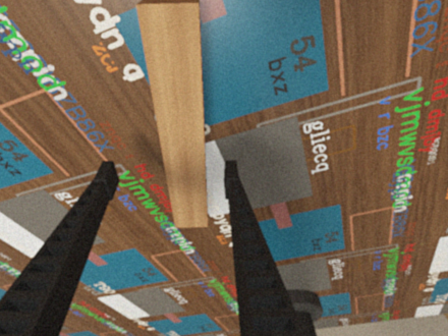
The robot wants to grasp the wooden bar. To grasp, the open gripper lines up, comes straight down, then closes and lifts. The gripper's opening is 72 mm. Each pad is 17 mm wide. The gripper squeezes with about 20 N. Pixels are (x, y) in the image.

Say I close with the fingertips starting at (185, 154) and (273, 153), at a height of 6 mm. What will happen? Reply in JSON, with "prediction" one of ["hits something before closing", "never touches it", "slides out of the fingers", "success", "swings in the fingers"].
{"prediction": "hits something before closing"}
